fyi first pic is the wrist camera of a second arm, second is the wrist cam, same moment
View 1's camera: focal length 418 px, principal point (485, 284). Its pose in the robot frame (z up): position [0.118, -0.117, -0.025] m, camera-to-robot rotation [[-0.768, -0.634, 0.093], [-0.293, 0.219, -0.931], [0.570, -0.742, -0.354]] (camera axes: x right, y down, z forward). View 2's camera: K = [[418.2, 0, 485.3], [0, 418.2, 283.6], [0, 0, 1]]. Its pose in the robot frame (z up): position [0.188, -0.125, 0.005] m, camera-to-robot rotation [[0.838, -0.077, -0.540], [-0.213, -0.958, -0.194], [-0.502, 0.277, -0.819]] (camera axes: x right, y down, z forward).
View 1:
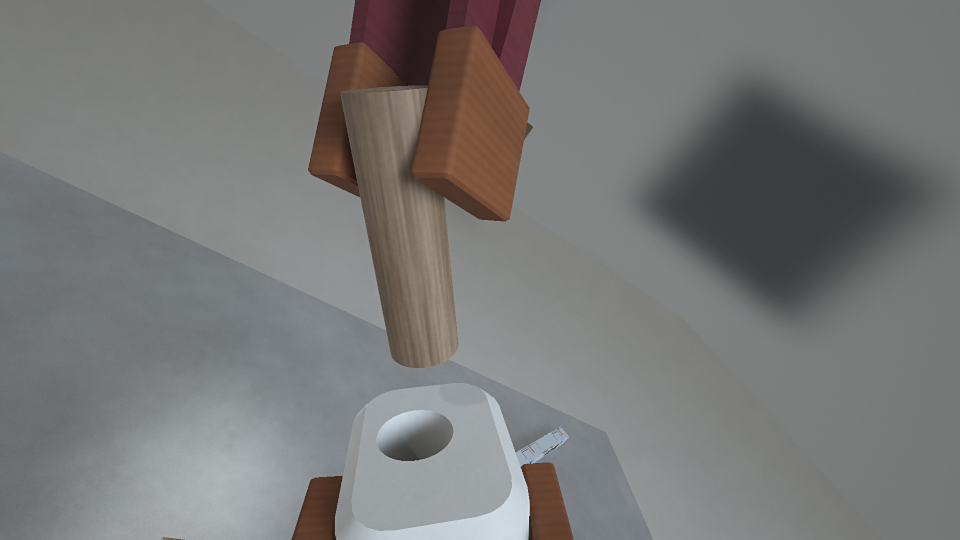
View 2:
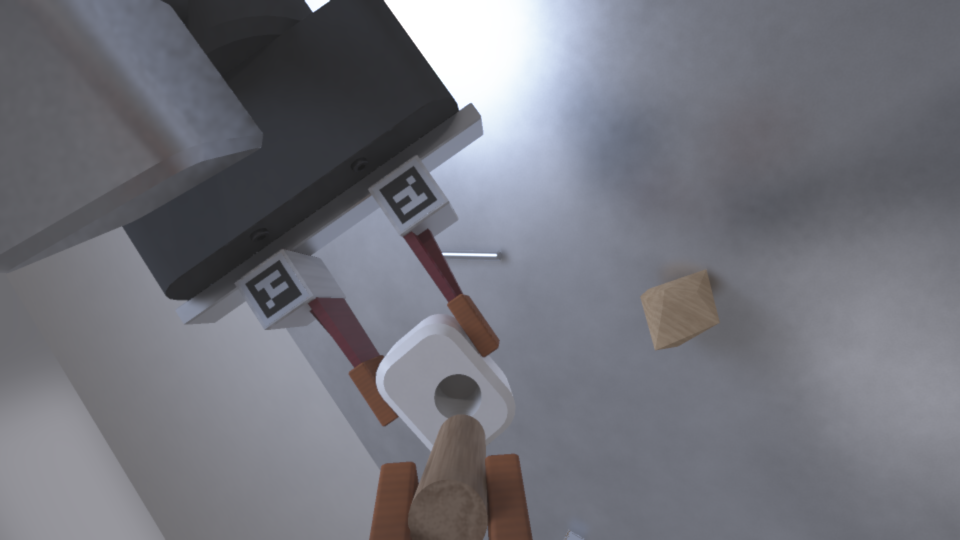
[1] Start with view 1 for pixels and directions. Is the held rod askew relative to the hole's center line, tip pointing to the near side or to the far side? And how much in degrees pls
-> Far side, 8°
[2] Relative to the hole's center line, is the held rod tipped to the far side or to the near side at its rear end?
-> Near side
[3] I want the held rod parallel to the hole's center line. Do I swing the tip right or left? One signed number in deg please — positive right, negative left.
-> -3
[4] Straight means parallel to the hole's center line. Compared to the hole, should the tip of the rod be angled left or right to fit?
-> Left.
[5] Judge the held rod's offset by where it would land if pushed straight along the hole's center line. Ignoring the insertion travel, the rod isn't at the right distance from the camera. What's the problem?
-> It's too far from the camera.
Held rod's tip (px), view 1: (424, 346)
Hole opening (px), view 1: (415, 433)
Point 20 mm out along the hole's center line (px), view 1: (405, 326)
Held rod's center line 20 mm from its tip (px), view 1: (408, 236)
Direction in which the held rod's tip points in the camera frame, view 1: [0.05, 0.88, 0.47]
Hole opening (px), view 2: (458, 397)
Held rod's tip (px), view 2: (461, 438)
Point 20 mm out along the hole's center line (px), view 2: (457, 428)
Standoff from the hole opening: 14 mm
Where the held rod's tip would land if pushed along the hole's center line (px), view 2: (461, 416)
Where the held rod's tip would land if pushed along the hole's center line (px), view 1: (429, 414)
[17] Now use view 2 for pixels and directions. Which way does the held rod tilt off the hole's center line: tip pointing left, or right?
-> Right
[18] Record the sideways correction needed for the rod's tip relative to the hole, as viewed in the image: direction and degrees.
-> Left, 3°
